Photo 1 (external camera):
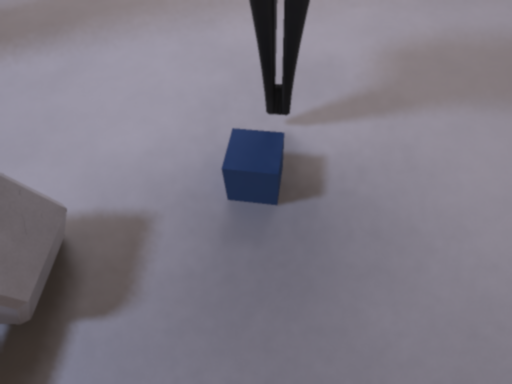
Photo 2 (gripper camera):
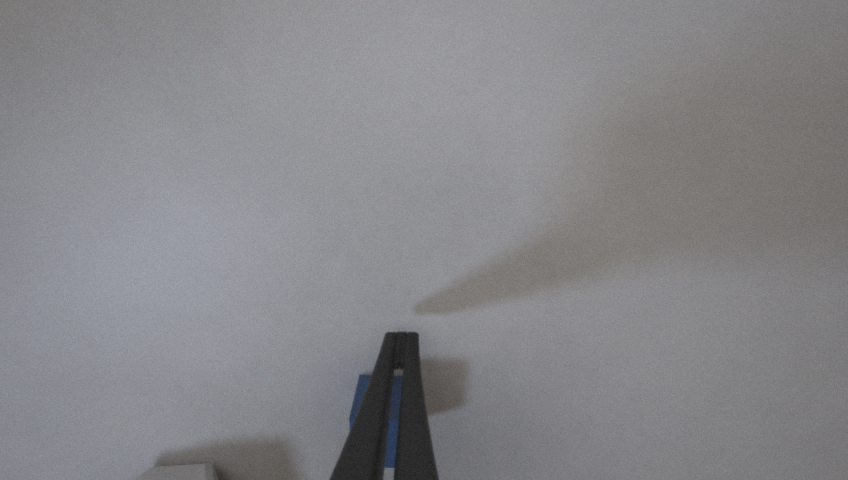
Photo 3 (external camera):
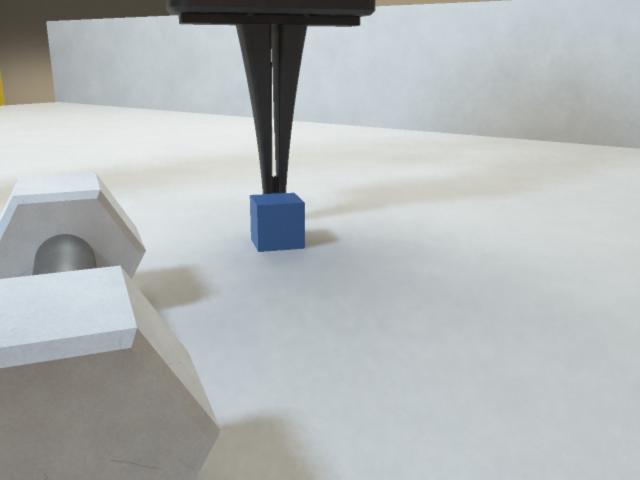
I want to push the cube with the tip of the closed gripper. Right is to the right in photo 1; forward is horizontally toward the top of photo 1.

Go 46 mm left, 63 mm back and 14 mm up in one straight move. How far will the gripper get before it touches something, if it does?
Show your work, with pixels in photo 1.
Path of the gripper's tip: [278, 113] to [191, 181]
Height above the table: 13 mm to 27 mm
After 33 mm, a finger hits the cube at [234, 128].
Answer: About 33 mm
